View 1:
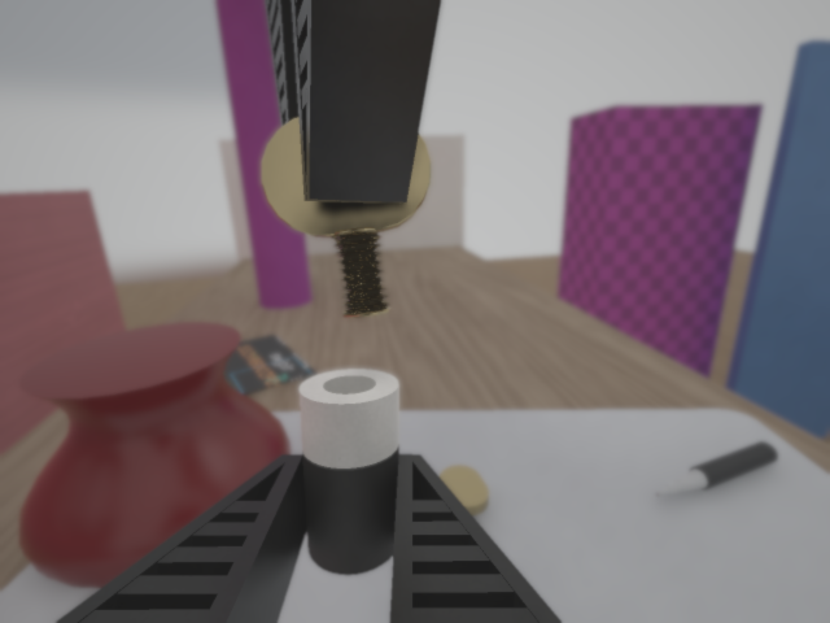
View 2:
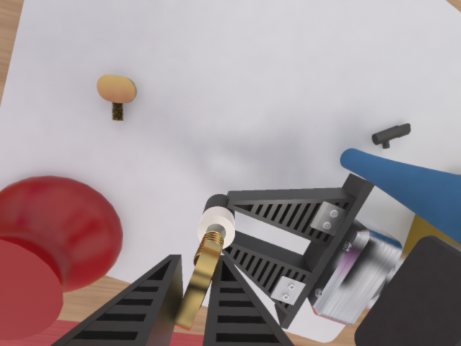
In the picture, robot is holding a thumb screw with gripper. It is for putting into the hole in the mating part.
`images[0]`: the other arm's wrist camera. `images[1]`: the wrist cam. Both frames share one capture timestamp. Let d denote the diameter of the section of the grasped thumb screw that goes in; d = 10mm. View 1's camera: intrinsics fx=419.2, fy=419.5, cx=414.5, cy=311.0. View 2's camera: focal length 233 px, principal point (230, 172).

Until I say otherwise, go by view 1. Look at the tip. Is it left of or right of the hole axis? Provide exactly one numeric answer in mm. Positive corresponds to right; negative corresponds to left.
4

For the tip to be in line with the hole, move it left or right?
left

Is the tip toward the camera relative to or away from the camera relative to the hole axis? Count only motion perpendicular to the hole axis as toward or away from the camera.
away

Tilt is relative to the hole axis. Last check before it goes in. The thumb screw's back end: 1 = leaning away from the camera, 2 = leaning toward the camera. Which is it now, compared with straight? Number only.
1

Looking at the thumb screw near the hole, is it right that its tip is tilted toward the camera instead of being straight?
Yes

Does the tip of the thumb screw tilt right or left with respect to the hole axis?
right
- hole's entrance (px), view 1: (349, 384)
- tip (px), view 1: (367, 314)
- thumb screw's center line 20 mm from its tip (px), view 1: (353, 210)
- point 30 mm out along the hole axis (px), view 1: (345, 228)
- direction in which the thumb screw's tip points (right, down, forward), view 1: [0.12, 0.99, 0.10]
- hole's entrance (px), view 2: (216, 233)
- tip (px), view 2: (213, 239)
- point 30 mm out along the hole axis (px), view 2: (210, 270)
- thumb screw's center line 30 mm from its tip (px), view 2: (195, 291)
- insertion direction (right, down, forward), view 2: [0.02, -0.23, 0.97]
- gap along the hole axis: 14 mm
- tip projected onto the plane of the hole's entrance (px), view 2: (215, 226)
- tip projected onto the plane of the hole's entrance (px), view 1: (368, 381)

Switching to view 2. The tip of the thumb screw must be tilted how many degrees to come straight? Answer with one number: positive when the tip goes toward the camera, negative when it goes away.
-6°

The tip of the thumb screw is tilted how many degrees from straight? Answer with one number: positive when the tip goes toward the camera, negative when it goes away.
+6°
